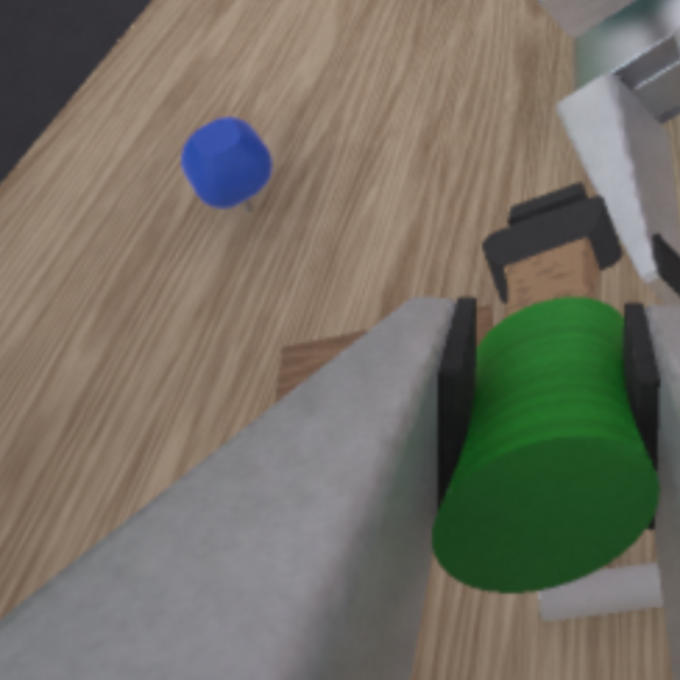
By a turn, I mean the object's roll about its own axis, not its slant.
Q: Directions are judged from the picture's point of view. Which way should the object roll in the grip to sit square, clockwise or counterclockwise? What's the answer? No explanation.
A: Clockwise
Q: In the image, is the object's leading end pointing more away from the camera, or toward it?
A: Away
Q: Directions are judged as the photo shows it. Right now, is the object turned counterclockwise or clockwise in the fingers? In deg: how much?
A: Counterclockwise, 21 deg
